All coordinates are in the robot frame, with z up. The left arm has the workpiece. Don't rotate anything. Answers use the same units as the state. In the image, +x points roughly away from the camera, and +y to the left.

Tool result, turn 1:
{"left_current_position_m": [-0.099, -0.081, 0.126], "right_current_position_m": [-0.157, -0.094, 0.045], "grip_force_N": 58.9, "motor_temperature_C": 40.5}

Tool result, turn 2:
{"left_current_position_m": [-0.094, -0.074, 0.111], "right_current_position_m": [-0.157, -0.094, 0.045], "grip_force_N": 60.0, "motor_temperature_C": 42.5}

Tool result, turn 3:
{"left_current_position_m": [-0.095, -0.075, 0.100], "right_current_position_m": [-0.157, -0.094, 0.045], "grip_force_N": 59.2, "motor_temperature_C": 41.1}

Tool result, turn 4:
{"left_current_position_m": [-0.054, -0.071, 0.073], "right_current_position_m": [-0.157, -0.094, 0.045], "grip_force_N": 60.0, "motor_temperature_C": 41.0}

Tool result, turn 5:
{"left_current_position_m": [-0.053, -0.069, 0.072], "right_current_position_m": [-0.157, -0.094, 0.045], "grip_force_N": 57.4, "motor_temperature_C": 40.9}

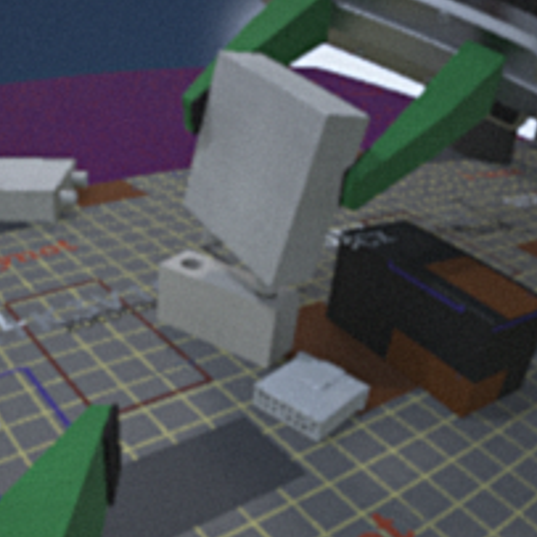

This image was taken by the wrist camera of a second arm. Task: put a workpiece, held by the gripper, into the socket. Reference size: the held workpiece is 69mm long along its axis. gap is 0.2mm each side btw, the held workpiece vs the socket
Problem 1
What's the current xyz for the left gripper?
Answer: [-0.053, -0.069, 0.072]

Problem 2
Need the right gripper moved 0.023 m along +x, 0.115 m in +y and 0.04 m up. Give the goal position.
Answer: [-0.134, 0.021, 0.085]
